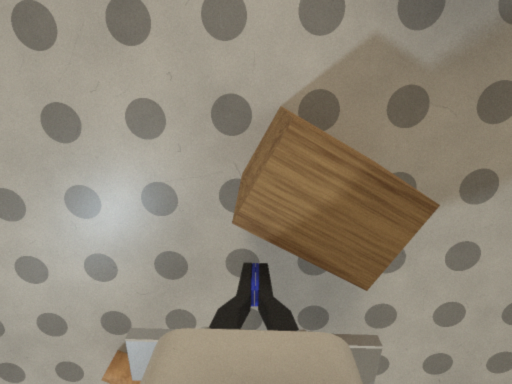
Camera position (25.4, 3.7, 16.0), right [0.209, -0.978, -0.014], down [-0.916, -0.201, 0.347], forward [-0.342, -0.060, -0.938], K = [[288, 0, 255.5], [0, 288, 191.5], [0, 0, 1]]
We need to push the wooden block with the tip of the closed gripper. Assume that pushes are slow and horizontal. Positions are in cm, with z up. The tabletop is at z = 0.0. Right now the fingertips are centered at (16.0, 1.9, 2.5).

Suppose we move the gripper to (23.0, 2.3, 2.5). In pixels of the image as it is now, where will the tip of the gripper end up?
(278, 145)

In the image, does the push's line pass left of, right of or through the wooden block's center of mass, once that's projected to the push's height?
Left of it

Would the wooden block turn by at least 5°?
Yes

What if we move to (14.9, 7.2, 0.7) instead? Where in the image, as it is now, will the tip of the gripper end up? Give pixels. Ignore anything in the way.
(168, 251)

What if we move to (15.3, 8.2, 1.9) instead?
(145, 253)

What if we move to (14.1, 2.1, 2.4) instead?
(246, 296)
